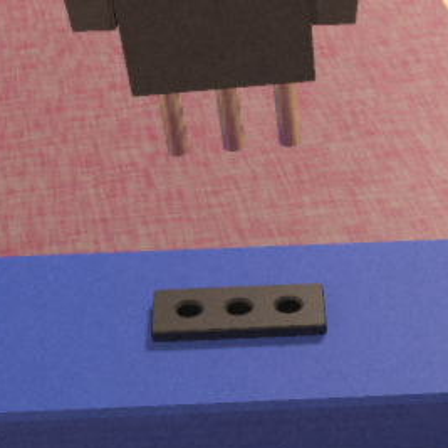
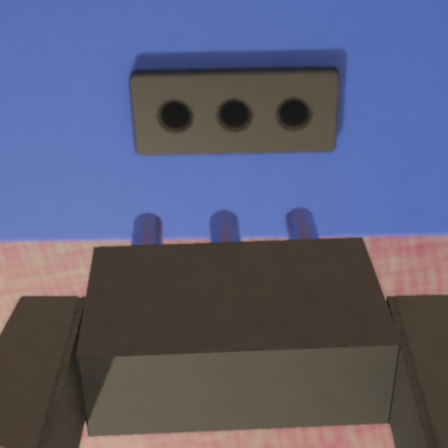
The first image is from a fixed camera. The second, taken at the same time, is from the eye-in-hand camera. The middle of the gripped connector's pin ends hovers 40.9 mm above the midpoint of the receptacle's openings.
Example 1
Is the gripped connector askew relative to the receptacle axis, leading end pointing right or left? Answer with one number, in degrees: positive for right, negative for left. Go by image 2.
-3

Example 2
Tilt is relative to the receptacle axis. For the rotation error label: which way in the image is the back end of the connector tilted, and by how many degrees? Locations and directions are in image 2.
Right, 3°

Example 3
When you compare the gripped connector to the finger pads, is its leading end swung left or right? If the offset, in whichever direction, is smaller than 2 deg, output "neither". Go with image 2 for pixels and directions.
left

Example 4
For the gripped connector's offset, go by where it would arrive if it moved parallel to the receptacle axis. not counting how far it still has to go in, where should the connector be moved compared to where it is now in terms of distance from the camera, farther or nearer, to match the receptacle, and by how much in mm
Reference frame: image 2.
nearer, 1 mm

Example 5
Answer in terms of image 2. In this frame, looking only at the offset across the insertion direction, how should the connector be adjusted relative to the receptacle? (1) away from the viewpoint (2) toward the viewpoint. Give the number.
2

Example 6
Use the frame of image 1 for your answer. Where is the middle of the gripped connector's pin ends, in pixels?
[234, 146]

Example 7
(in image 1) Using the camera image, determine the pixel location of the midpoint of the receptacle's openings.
[238, 306]

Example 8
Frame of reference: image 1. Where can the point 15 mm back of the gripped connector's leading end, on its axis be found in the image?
[225, 78]

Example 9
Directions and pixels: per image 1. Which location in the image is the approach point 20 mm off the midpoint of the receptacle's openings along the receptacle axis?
[233, 233]

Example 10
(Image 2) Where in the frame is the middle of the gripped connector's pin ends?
[223, 222]

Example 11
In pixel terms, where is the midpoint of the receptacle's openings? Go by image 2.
[234, 115]

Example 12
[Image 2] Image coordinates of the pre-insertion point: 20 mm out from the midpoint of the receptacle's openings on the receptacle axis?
[234, 159]

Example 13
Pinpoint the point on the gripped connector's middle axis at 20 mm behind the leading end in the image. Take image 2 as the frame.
[230, 297]

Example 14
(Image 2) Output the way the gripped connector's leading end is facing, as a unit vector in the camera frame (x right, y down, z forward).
[-0.05, -0.53, 0.84]

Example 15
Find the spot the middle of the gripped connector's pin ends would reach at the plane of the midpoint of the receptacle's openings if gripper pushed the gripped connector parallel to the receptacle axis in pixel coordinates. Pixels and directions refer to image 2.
[226, 118]

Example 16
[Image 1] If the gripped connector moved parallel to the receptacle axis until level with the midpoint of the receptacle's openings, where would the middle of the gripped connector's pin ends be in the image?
[245, 304]
